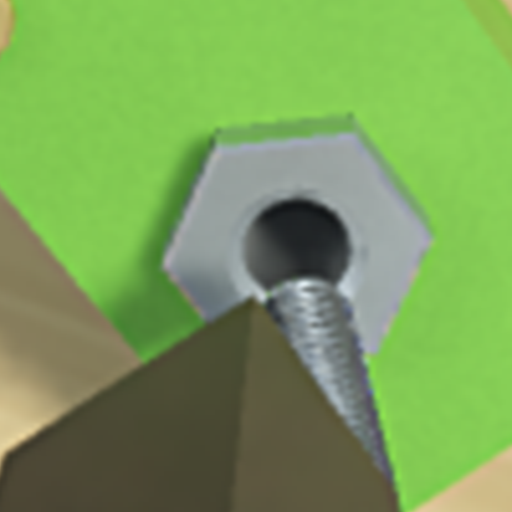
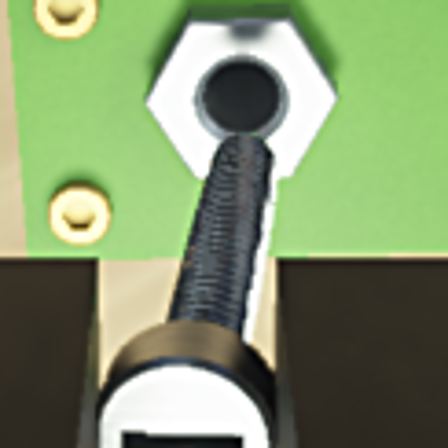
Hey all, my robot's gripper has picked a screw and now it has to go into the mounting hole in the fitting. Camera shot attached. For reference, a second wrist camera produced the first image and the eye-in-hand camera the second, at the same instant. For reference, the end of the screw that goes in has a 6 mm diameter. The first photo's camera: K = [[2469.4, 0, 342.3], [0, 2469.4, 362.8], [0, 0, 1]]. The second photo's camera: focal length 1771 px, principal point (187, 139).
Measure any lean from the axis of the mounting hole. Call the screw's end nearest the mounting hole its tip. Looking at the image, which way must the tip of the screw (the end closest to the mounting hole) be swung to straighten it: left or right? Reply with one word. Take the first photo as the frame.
right
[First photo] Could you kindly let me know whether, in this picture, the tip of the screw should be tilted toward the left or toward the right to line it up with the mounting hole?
The tip should be tilted toward the right.
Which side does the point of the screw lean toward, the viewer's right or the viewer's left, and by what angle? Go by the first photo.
The viewer's left, 4°
